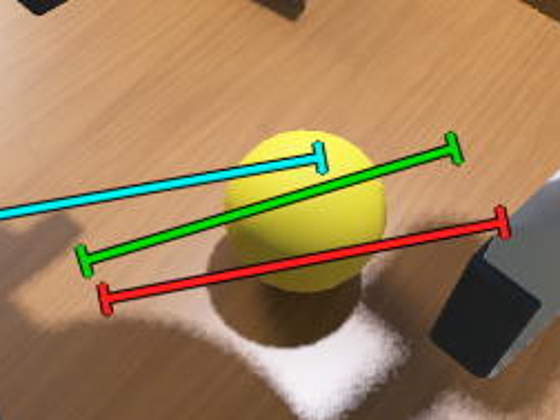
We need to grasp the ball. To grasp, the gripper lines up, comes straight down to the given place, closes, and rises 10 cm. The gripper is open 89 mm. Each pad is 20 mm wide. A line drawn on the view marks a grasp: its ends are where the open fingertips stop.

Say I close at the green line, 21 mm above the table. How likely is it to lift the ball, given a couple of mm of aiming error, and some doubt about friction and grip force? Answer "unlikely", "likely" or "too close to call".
likely
